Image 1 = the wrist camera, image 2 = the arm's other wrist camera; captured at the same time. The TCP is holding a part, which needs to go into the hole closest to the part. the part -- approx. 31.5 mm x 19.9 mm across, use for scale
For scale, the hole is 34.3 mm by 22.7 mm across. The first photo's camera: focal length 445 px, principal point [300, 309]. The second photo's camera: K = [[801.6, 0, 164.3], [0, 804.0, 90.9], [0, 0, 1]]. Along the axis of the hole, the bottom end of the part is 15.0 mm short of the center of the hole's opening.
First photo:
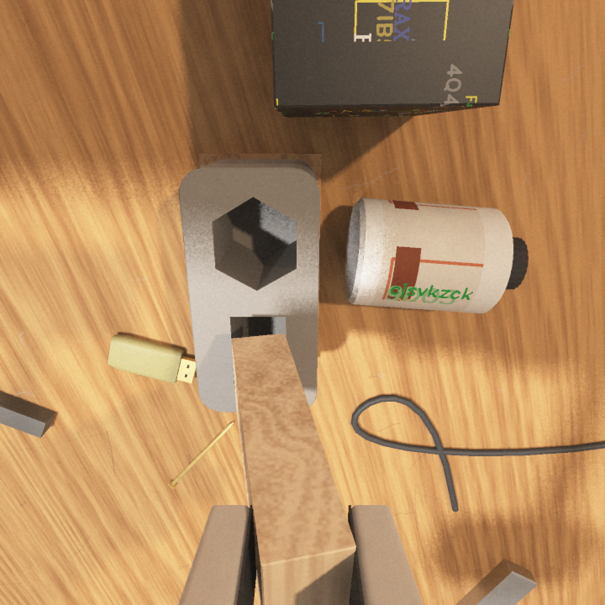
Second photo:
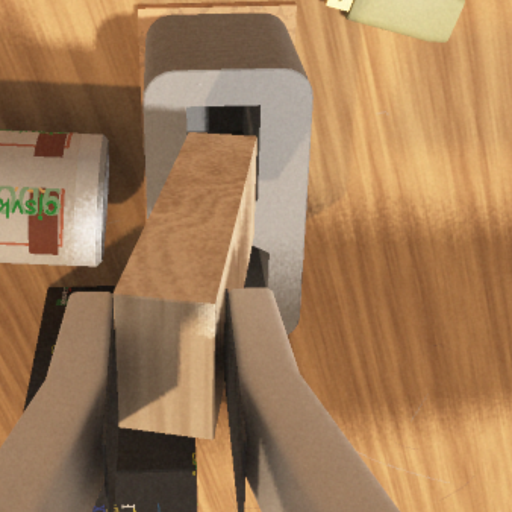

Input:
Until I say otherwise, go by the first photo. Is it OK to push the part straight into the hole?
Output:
Not yet. Tilt the part's rear end 13 degrees to the left and 4 degrees nearer to the camera, pivoting on its tip. Move the part 0.12 cm to the left and 0.13 cm further from the camera. Then guide it straight in.
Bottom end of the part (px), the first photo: [259, 370]
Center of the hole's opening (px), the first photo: [259, 354]
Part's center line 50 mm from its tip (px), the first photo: [280, 469]
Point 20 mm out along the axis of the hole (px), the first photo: [254, 379]
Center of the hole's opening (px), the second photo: [223, 155]
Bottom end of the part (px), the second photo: [222, 183]
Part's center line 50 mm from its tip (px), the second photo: [194, 270]
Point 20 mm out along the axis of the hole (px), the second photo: [228, 188]
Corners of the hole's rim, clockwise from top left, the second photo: [186, 106], [260, 105], [257, 201], [187, 202]
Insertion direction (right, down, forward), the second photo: [-0.01, -0.42, 0.91]
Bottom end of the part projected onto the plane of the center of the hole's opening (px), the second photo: [218, 158]
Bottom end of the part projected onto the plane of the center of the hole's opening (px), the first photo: [262, 352]
